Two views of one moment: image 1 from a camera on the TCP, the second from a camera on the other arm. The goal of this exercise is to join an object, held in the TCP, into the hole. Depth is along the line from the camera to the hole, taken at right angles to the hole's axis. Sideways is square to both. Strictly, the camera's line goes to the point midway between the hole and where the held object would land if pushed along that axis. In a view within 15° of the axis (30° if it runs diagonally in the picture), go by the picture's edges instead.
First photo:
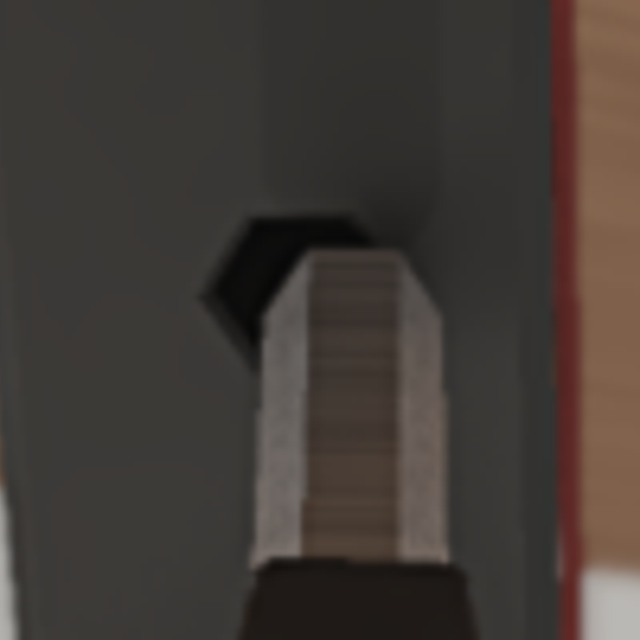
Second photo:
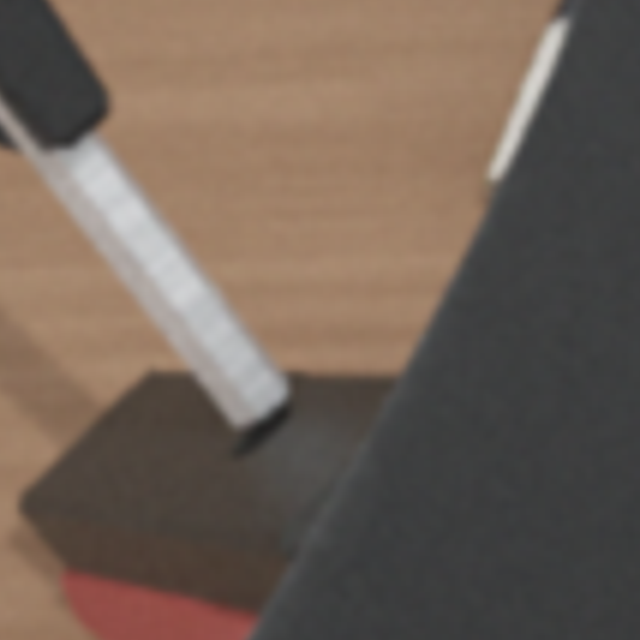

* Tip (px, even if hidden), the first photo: (353, 311)
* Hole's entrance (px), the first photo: (303, 294)
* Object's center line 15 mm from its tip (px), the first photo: (350, 519)
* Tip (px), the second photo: (264, 406)
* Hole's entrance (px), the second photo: (259, 432)
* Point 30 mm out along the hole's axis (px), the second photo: (67, 199)
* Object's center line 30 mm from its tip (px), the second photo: (81, 168)
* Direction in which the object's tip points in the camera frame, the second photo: [0.57, 0.80, 0.17]
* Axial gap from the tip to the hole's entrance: 1.4 mm
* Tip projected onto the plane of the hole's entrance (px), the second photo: (273, 417)
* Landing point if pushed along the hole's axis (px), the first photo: (354, 293)
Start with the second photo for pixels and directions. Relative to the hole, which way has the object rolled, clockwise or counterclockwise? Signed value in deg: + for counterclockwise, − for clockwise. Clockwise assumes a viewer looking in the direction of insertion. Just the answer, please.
-3
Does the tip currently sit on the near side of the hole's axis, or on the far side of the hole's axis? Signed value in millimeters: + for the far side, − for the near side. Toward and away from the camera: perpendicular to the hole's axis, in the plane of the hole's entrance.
+0.5
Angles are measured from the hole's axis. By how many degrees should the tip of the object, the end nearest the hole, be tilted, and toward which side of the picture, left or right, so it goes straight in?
2° to the right
